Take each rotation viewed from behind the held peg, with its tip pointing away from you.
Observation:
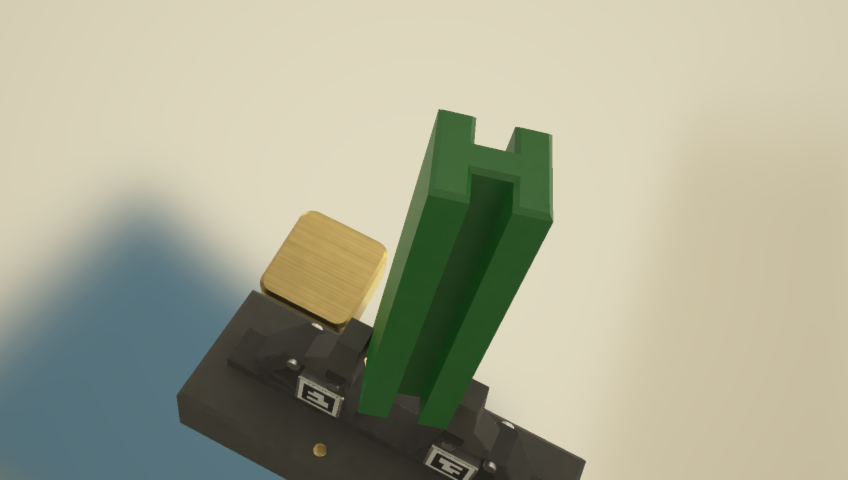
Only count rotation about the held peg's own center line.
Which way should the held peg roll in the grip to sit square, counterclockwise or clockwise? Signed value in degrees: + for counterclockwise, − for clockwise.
18.2
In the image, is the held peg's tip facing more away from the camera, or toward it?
Toward
